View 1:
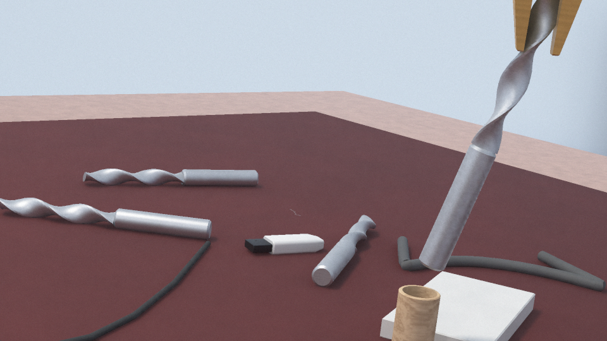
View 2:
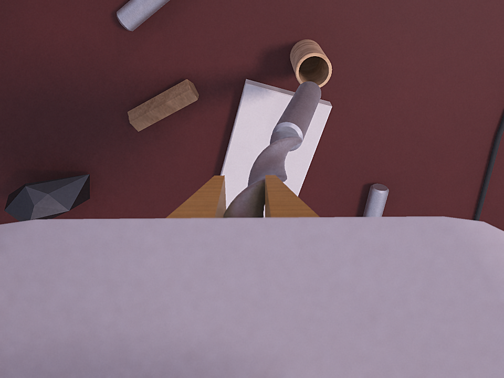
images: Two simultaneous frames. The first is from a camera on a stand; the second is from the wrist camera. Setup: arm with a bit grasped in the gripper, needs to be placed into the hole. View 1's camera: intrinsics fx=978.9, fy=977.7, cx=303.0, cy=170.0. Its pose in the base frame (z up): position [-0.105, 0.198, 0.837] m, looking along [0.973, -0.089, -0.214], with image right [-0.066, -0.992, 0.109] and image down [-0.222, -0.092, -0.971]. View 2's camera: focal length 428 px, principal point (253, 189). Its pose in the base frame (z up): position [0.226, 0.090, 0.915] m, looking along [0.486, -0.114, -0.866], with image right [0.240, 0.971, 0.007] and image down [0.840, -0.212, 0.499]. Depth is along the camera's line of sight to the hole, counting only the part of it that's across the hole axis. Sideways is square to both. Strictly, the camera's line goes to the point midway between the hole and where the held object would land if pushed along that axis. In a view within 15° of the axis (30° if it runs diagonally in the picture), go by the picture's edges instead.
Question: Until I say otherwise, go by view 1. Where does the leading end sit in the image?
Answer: (430, 265)
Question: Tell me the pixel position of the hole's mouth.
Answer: (419, 292)
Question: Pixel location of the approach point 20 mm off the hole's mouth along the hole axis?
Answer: (426, 247)
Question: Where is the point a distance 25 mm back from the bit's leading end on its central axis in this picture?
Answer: (453, 214)
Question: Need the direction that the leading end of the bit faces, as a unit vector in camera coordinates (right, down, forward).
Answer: [-0.37, 0.90, 0.24]
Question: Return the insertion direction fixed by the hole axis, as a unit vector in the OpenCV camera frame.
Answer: [-0.11, 0.97, 0.21]
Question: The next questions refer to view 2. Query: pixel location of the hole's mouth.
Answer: (313, 71)
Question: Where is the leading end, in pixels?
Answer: (309, 92)
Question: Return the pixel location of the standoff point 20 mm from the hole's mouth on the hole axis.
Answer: (319, 83)
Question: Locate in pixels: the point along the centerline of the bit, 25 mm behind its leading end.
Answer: (300, 110)
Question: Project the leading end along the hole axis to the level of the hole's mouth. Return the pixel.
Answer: (306, 86)
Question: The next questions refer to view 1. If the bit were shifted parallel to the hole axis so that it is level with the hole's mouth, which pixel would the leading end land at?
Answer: (427, 287)
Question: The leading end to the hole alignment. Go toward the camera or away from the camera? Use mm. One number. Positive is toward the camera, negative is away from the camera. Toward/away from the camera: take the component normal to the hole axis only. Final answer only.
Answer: 8
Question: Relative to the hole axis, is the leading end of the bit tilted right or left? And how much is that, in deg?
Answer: 15.4° left
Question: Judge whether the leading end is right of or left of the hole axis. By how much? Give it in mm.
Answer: 3 mm right
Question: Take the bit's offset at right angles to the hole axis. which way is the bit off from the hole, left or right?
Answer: right
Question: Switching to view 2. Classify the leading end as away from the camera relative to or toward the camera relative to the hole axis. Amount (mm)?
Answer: 5 mm away
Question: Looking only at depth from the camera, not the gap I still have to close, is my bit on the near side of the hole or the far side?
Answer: It's on the far side.
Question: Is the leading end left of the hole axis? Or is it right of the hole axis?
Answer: Left
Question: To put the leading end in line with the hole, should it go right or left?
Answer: Right
